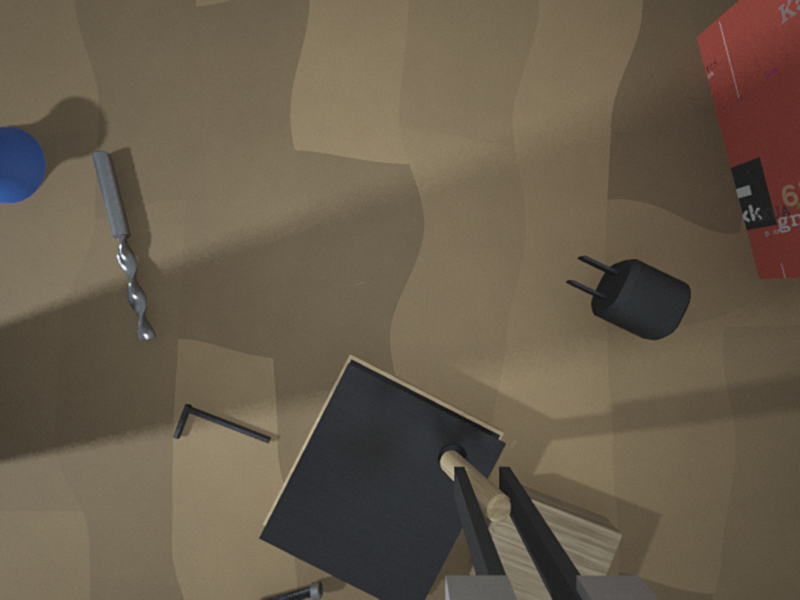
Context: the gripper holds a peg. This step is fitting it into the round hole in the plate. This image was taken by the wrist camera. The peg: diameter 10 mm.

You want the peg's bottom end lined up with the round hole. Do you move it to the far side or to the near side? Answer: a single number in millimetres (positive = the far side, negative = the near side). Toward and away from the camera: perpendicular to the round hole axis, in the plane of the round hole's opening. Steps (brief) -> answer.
Tip at x=449, y=460, round hole at x=452, y=458
Gap along the axis ≈ 2.8 mm
Pushed straight in, it lands at x=448, y=457
Its miss has a component of 1.9 px to the near side
Scale that way ≈ 2.11 px/mm
Offset = 1.9 / 2.11 = 0.9 mm
=> 0.9

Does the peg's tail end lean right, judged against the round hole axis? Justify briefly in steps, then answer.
Tip at x=449, y=460
30 mm back along its center line: x=481, y=491
If it were straight, that would be at x=459, y=494
The difference has a component of 22.2 px right
At about 2.59 px/mm, that's 22.2 / 2.59 = 8.6 mm
Its tail end leans asin(8.6 / 30) = 17° that way, so its tip points left
=> Yes
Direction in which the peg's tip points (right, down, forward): [-0.30, 0.00, 0.96]
